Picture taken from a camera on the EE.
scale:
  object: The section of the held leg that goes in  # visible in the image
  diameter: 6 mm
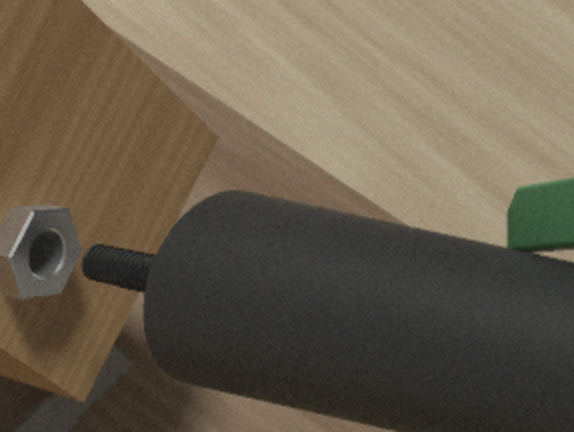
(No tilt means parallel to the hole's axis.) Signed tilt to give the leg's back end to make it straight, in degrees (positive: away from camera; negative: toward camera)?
+5°

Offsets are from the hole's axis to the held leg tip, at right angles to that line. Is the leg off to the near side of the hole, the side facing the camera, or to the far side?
far

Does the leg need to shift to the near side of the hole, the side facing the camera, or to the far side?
near
